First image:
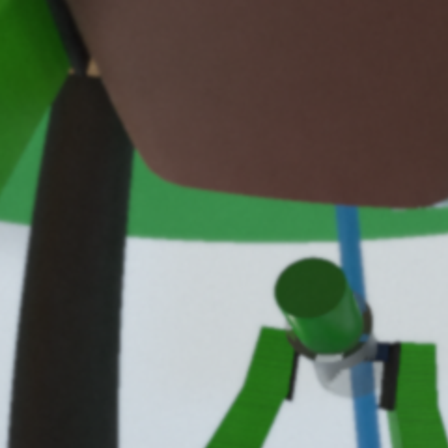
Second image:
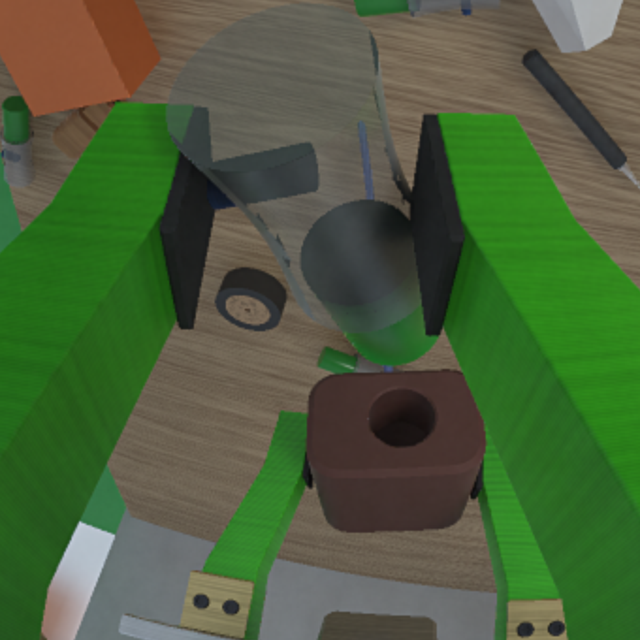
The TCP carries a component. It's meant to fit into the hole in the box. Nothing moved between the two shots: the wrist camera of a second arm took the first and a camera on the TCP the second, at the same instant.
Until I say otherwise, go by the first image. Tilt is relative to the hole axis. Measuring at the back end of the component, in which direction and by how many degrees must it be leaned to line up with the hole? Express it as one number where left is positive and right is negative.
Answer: +11°
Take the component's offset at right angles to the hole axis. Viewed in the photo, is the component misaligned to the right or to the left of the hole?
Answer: Right
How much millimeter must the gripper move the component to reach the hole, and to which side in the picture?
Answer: 0.8 mm to the left
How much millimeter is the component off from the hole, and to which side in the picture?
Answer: 0.8 mm to the right
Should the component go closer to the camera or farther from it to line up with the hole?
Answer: Farther
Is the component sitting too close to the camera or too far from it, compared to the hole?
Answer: Too close
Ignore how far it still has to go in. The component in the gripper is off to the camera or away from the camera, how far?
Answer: To the camera, 12.1 mm.
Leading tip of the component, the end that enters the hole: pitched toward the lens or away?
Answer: Away
